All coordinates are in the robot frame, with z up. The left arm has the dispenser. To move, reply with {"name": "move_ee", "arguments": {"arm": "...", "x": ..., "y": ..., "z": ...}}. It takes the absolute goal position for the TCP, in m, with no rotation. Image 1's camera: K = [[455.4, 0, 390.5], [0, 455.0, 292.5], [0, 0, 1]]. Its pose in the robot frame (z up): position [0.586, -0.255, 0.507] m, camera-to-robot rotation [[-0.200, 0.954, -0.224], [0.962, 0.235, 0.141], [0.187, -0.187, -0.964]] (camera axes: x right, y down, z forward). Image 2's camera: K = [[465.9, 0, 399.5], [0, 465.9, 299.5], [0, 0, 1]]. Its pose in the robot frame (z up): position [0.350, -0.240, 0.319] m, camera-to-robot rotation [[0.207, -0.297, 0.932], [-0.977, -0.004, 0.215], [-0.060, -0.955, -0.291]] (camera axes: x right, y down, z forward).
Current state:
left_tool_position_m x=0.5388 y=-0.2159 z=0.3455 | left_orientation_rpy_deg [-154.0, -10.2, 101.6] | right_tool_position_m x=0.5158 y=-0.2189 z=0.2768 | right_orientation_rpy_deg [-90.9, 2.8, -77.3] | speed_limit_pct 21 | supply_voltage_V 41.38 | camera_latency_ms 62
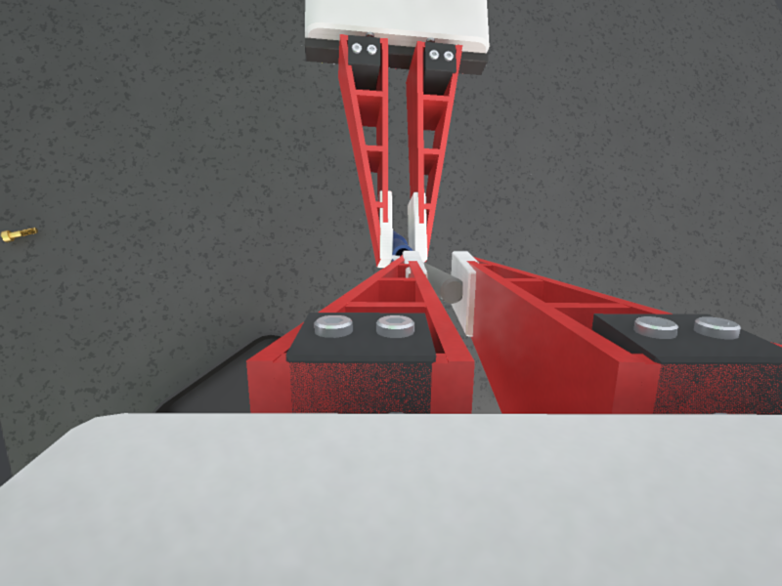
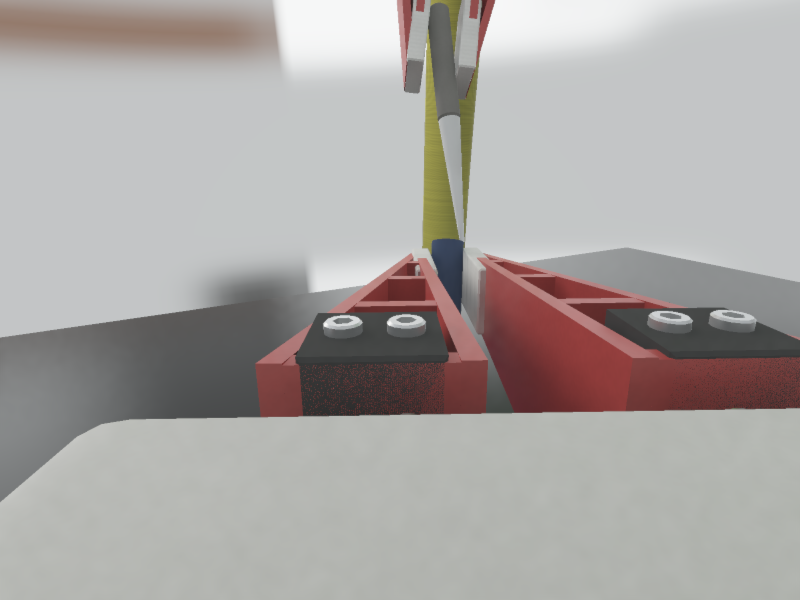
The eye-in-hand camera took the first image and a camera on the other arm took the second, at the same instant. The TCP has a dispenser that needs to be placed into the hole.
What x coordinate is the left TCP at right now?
0.5388
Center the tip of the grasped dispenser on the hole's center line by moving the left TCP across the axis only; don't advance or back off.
{"name": "move_ee", "arguments": {"arm": "left", "x": 0.5375, "y": -0.2109, "z": 0.3462}}
